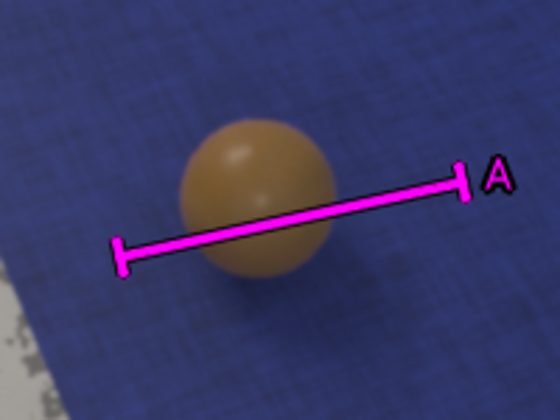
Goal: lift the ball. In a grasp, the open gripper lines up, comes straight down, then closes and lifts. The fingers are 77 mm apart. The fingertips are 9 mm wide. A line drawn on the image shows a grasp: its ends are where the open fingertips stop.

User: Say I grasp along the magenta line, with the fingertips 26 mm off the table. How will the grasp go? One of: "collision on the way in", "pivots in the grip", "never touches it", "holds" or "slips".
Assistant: slips
